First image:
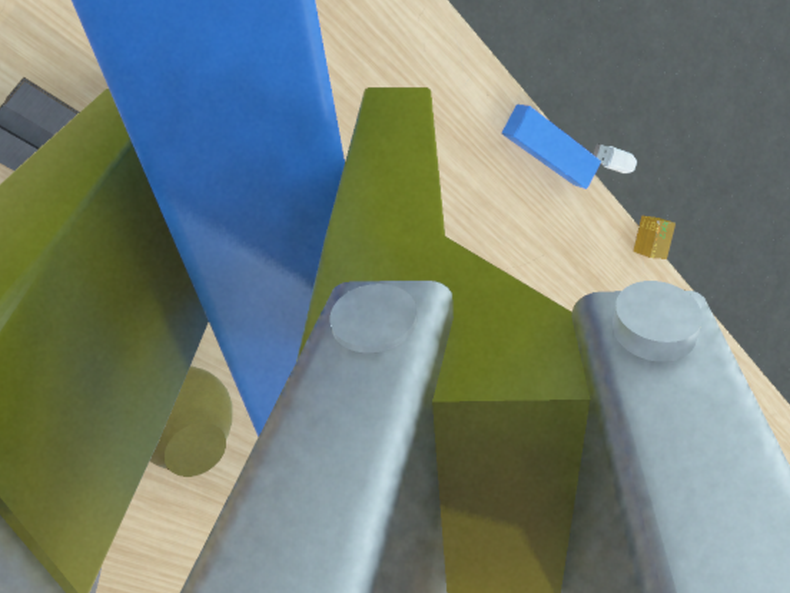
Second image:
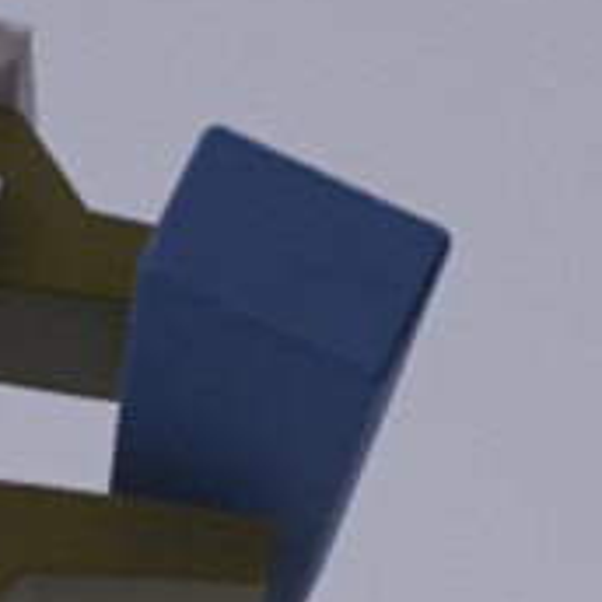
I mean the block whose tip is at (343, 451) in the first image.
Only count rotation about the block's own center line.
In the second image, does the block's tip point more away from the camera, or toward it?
toward
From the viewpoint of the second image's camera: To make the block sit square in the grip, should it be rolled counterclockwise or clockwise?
counterclockwise
